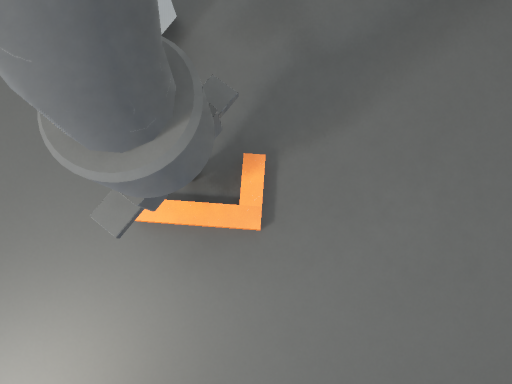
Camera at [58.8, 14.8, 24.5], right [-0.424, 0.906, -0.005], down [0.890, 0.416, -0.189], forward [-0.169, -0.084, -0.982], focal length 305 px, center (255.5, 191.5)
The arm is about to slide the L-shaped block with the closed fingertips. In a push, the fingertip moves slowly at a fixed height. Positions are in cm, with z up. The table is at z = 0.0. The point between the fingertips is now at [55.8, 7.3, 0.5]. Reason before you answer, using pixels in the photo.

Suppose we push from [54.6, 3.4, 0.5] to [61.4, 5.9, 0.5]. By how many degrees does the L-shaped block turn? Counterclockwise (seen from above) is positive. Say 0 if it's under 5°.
Center of mass: [214, 204]
Path: [154, 144] to [139, 232]
Looking along the push, its line passes 5.6 cm right of the center of mass.
Pushing on the right turns it counterclockwise.
Answer: 23
